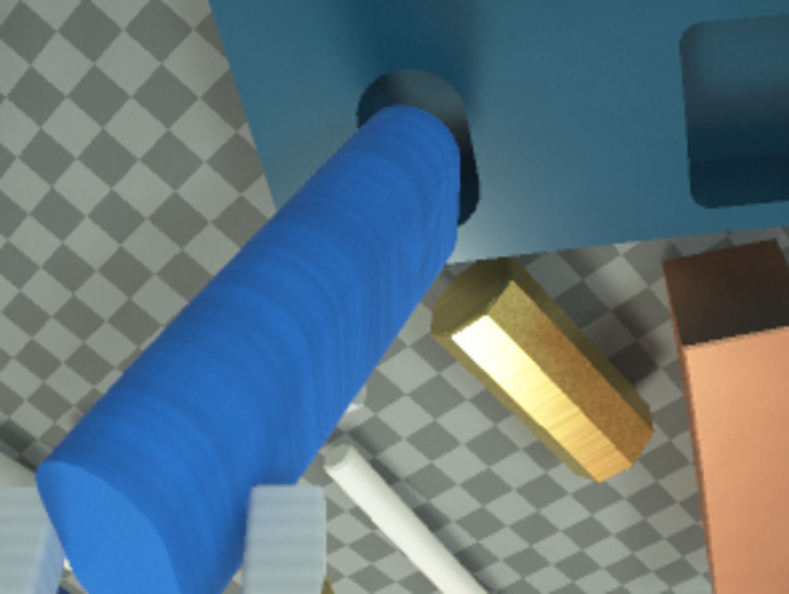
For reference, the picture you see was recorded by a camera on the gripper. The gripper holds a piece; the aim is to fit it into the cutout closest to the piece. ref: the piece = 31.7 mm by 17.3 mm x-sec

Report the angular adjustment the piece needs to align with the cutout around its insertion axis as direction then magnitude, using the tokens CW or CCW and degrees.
CCW 13
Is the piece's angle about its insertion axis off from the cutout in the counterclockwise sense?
No.
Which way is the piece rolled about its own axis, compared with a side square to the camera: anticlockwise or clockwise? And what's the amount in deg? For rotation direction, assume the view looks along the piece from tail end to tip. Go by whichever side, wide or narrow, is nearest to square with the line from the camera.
32 degrees anticlockwise
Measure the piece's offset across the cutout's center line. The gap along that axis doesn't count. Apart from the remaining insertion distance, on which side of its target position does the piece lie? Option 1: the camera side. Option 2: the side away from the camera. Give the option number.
1
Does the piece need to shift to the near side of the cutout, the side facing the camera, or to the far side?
far
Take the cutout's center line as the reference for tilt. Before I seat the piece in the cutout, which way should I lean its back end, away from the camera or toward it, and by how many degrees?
Toward the camera, by 6 degrees.
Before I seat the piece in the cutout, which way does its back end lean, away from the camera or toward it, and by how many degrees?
Away from the camera, by 6 degrees.
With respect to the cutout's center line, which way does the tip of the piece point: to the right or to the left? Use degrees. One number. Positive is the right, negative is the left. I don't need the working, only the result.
+17
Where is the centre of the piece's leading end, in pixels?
(410, 191)
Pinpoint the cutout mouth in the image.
(419, 155)
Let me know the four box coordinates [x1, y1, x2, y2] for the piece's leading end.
[362, 105, 460, 268]
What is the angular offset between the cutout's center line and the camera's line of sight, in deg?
26
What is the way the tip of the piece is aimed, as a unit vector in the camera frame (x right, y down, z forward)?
[0.43, -0.62, 0.65]
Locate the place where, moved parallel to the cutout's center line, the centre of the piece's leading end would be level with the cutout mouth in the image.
(417, 148)
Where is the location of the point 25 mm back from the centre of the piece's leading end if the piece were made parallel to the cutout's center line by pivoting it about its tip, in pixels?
(395, 272)
